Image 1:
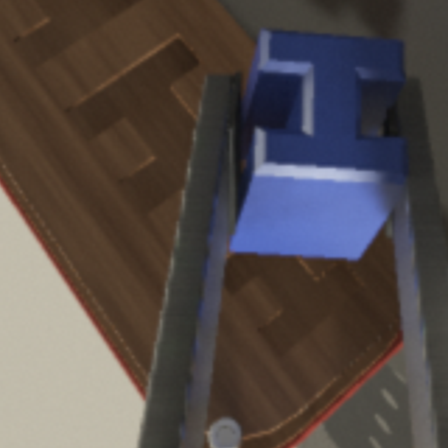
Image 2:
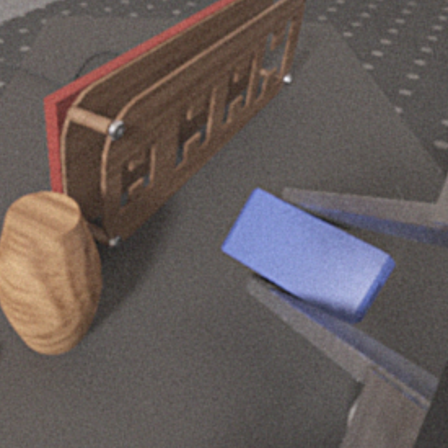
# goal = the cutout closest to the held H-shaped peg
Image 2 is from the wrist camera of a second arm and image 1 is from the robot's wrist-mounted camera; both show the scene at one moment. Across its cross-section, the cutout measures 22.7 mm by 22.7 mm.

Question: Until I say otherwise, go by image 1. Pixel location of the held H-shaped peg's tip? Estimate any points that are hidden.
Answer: (295, 191)

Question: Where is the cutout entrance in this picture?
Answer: (287, 276)

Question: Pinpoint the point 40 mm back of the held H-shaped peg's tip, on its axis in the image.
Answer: (331, 107)

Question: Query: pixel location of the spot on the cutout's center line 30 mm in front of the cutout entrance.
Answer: (292, 221)

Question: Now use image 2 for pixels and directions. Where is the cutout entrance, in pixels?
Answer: (138, 175)

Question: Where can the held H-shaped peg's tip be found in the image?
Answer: (246, 222)

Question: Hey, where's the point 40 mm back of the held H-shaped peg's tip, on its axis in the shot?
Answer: (365, 288)

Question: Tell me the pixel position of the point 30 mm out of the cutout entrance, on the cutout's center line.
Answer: (208, 205)

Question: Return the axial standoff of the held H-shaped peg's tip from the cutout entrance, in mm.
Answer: 44 mm

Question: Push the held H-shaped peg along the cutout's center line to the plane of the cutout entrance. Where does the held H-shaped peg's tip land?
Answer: (138, 175)

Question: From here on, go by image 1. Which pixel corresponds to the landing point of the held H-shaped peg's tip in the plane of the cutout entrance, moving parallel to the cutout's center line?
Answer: (287, 277)

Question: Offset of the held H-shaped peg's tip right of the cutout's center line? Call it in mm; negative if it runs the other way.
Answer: 0

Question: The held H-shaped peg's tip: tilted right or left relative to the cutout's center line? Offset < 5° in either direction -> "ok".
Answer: Left

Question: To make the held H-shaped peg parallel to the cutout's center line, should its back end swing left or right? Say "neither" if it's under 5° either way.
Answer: Left

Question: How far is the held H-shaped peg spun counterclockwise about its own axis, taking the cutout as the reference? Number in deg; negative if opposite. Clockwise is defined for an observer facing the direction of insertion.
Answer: -41

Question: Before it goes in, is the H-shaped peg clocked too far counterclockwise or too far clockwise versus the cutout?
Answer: clockwise

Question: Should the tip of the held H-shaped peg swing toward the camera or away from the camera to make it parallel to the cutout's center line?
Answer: Toward
